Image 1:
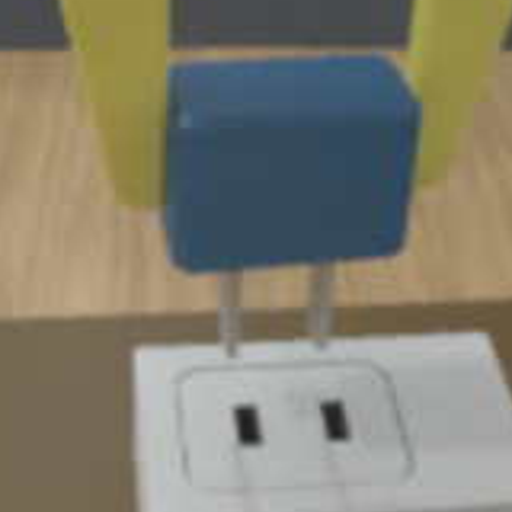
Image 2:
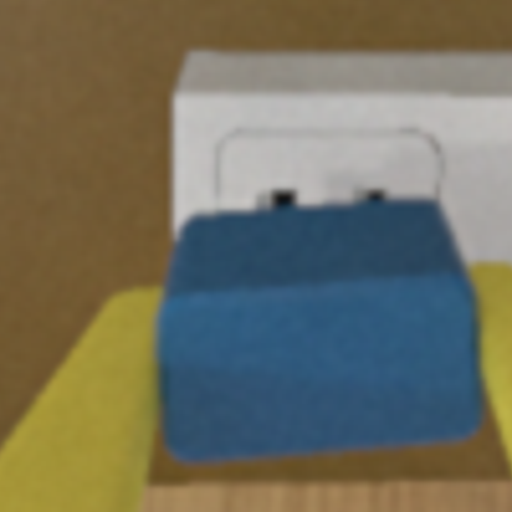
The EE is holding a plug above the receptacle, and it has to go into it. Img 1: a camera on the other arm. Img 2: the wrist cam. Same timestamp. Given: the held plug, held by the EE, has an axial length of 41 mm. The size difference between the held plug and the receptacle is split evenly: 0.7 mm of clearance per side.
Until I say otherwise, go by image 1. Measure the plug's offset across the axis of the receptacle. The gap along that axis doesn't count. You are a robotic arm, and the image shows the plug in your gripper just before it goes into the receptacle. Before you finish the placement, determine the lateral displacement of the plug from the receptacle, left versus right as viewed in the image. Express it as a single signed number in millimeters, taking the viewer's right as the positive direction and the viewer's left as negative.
-4 mm
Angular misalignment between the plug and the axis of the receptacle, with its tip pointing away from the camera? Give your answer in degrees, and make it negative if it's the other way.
-1
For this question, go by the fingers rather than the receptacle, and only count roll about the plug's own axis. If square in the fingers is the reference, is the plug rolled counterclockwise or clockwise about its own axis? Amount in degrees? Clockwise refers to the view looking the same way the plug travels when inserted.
0 degrees
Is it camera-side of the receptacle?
No.
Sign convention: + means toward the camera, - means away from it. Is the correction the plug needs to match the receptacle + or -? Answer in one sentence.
The correction is +.
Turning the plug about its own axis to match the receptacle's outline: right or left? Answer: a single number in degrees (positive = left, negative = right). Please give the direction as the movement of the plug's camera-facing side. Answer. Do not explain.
4
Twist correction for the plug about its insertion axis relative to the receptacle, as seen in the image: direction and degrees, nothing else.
clockwise 4°
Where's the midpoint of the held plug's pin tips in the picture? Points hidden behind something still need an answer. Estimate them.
(272, 342)
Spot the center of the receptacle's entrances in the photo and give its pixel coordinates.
(291, 423)
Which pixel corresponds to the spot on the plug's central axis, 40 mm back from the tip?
(290, 88)
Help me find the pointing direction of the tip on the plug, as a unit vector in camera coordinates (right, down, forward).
[-0.03, 0.81, 0.58]
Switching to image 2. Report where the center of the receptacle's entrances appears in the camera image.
(327, 219)
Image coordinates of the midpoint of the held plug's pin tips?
(311, 212)
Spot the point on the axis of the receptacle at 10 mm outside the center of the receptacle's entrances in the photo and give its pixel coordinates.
(330, 250)
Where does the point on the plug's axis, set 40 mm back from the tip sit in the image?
(321, 370)
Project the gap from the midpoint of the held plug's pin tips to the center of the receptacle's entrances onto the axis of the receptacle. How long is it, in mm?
11 mm
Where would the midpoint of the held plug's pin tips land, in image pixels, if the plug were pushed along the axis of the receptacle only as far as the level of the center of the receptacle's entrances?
(309, 181)
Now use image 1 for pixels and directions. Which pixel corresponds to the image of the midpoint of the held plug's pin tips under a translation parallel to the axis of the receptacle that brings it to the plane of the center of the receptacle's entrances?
(268, 398)
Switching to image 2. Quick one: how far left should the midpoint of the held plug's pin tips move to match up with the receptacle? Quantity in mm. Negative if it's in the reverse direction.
-2
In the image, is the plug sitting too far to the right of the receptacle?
No
